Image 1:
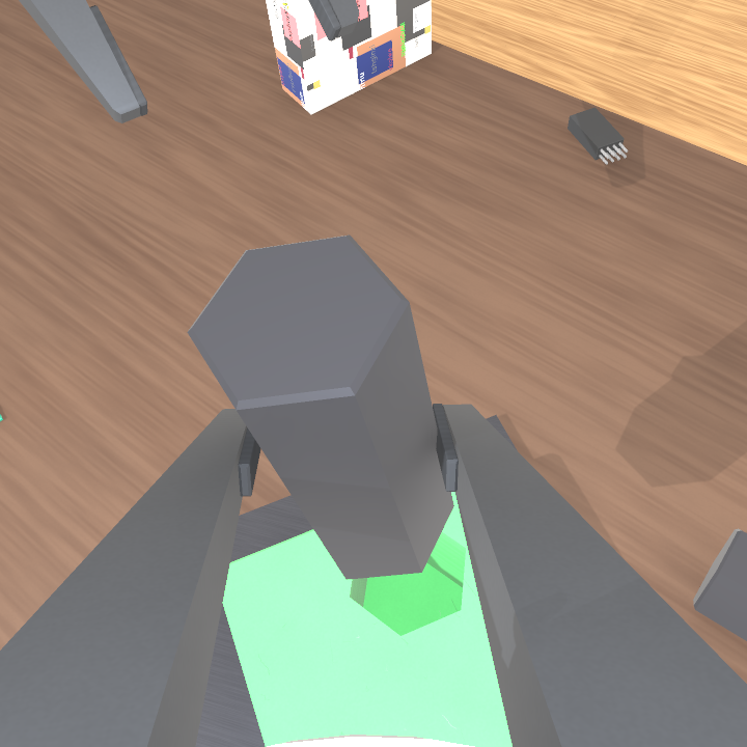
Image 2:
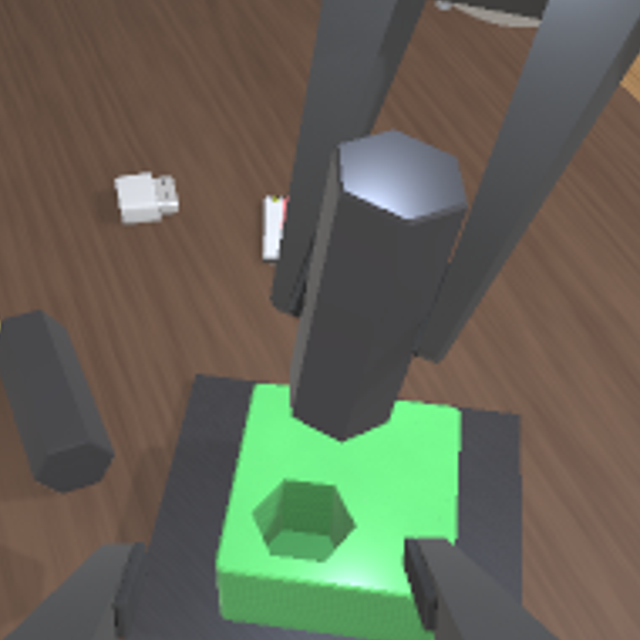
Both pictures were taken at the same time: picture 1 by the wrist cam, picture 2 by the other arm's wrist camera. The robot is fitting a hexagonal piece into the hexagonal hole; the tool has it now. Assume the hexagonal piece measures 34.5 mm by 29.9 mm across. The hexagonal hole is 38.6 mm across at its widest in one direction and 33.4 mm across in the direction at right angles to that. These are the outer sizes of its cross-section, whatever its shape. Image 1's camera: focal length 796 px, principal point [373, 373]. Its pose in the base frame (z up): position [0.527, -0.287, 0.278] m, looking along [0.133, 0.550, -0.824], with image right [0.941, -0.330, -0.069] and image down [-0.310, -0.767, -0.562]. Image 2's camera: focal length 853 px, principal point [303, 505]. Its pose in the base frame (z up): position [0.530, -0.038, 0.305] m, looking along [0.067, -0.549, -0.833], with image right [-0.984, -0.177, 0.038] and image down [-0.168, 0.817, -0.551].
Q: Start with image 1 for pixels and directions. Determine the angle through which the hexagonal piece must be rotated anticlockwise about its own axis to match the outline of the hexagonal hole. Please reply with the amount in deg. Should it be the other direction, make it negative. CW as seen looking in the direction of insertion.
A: 20
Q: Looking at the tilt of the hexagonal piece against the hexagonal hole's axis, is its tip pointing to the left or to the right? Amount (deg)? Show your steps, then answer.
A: Tip at [381, 515]
50 mm back along its center line: [337, 413]
If it were straight, that would be at [365, 402]
The difference has a component of 28.5 px to the left
At about 5.46 px/mm, that's 28.5 / 5.46 = 5.2 mm
Its top leans asin(5.2 / 50) = 6° that way, so its tip points to the right
Answer: right, 6 degrees
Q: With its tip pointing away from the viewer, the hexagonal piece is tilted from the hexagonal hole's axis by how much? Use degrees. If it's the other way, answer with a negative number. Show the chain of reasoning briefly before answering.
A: Tip at [381, 515]
50 mm back along its center line: [337, 413]
If it were straight, that would be at [365, 402]
The difference has a component of 7.1 px toward the viewer
At about 4.63 px/mm, that's 7.1 / 4.63 = 1.5 mm
Its top leans asin(1.5 / 50) = 2° that way, so its tip points away from the viewer
Answer: 2
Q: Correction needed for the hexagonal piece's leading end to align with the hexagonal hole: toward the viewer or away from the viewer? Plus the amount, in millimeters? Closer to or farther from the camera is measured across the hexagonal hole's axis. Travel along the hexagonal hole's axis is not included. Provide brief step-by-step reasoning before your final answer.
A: Image 1: tip at [381, 515], hexagonal hole at [408, 572]
Image 2: tip at [337, 399], hexagonal hole at [303, 519]
Let g be the gap along the axis, d the offset away from image 1's camera, and s the offset to the right in image 1
s ≈ -5.3 mm
In image 1 it looks 13.5 mm out along the axis: 0.35 g + 0.94 d + 0.03 s = 13.5
In image 2 it looks 37.5 mm out along the axis: 0.54 g - 0.79 d + 0.3 s = 37.5
Solving: g = 60.6 mm, d = -8.0 mm
Answer: away, 8.0 mm
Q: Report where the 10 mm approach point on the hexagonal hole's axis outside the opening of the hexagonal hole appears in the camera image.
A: [407, 560]
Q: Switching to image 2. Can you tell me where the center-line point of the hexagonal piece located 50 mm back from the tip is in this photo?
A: [372, 276]
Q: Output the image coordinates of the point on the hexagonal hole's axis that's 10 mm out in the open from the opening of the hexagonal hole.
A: [304, 504]
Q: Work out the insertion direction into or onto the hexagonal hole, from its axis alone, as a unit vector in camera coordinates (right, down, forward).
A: [-0.04, 0.55, 0.83]
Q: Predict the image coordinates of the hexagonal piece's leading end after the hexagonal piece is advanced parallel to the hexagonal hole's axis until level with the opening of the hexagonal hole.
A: [325, 508]
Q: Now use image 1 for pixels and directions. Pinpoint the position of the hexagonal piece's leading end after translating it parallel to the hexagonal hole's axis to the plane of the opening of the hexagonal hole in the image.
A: [393, 600]
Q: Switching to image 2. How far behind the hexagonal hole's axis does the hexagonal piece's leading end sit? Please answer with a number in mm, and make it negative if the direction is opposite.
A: 5.7
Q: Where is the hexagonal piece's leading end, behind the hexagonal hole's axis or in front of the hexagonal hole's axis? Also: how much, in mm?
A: behind, 5.7 mm
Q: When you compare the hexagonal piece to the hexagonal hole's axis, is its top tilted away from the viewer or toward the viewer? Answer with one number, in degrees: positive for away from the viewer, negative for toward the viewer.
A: 0
